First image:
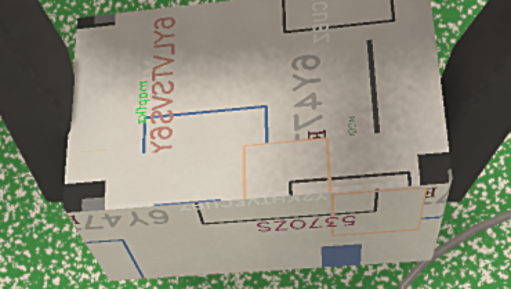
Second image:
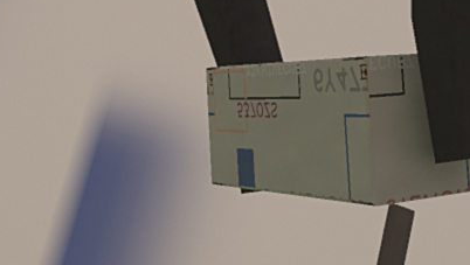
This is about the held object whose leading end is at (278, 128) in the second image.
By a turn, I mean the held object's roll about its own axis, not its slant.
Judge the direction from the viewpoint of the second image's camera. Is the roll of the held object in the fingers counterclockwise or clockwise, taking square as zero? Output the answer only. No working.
clockwise
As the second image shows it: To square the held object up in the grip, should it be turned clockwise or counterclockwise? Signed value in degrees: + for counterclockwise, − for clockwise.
8
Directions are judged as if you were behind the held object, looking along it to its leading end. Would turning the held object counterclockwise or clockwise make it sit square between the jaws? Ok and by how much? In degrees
8 degrees clockwise
